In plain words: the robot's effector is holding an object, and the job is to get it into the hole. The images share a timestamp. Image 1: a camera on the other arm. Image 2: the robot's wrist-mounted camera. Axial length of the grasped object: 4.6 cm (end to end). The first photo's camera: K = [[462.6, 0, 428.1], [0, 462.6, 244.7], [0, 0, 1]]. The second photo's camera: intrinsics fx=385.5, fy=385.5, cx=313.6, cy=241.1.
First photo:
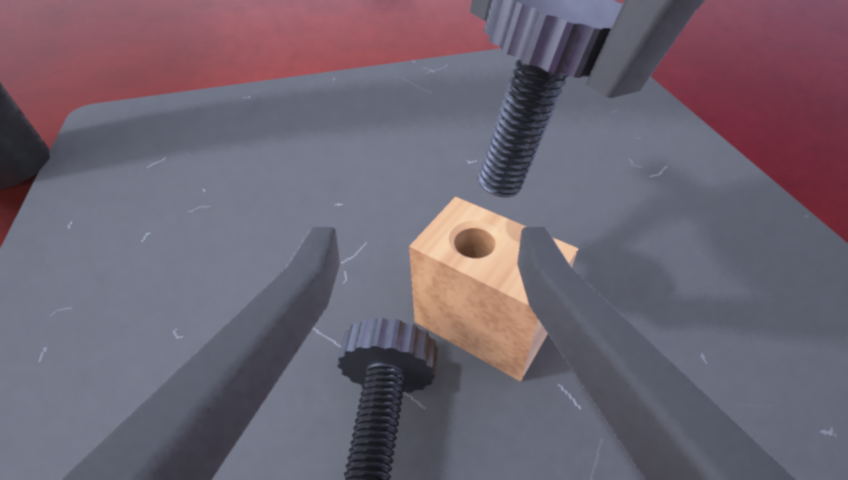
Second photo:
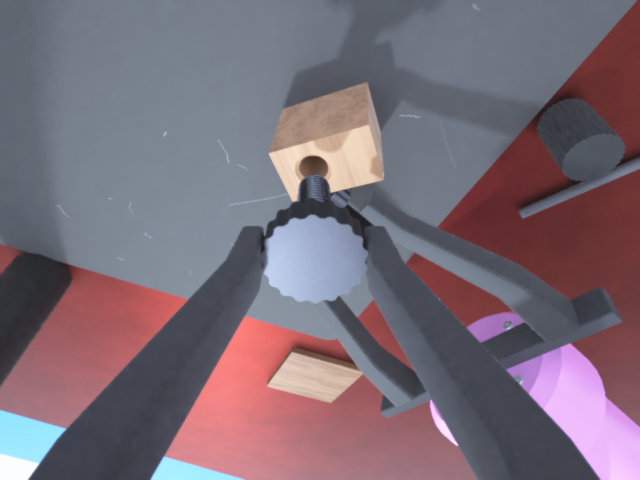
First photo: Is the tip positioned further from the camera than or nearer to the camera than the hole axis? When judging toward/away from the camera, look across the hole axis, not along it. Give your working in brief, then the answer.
The first photo: tip at (498, 184), hole at (475, 239)
The second photo: tip at (314, 188), hole at (313, 170)
Let g be the gap along the axis, d the offset away from the first photo's camera, and s the offset to the right in the first photo
s ≈ 5.0 mm
In the first photo it looks 14.9 mm out along the axis: 0.69 g + 0.73 d - 0.02 s = 14.9
In the second photo it looks 6.5 mm out along the axis: 0.56 g - 0.51 d - 0.66 s = 6.5
Solving: g = 19.5 mm, d = 2.2 mm
So: further
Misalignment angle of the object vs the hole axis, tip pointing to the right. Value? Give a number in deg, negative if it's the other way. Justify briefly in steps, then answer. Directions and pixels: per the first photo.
Tip at (498, 184)
30 mm back along its center line: (539, 75)
If it were straight, that would be at (511, 76)
The difference has a component of 27.8 px to the right
At about 4.67 px/mm, that's 27.8 / 4.67 = 6.0 mm
Its tail end leans asin(6.0 / 30) = 12° that way, so its tip points to the left
So: -12
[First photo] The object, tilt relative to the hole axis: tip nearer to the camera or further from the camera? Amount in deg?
5 deg nearer
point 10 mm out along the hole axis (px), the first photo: (477, 214)
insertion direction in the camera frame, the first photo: [0.02, 0.67, 0.74]
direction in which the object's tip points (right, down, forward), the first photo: [-0.19, 0.70, 0.69]
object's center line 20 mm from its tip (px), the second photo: (314, 215)
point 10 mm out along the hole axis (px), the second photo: (311, 184)
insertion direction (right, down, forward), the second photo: [0.08, -0.70, 0.71]
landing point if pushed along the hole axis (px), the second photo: (318, 159)
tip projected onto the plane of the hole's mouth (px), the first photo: (492, 235)
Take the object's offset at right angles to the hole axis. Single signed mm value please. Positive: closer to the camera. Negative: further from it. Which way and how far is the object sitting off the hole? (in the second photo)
5.3
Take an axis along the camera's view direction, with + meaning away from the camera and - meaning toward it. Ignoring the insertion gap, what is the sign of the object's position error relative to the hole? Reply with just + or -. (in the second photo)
-
